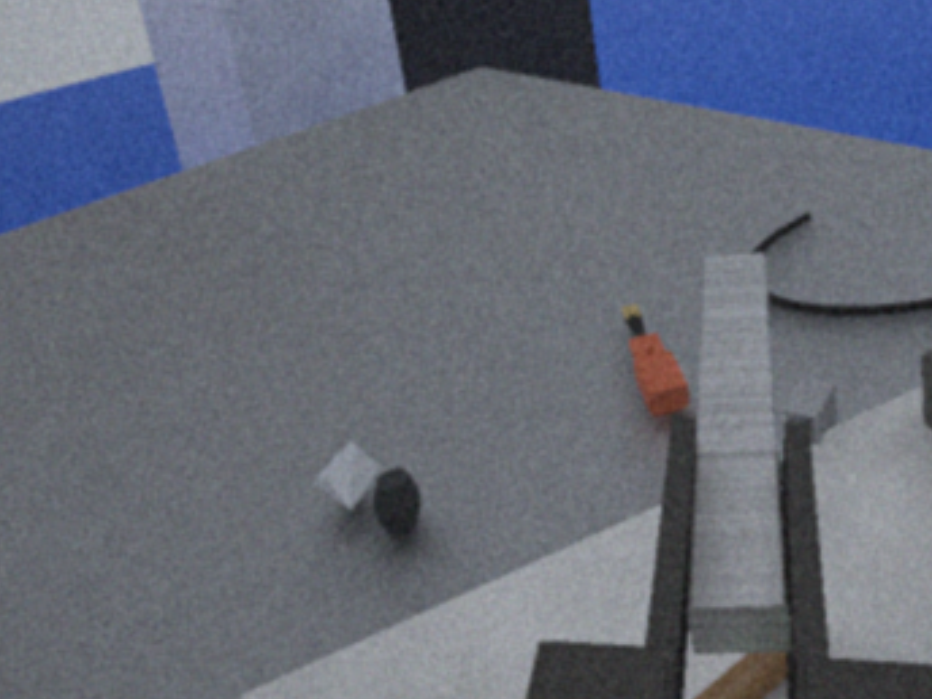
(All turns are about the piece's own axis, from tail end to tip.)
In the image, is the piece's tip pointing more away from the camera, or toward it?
away

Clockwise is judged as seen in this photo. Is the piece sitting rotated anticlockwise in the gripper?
yes

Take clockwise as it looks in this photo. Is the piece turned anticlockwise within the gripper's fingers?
yes
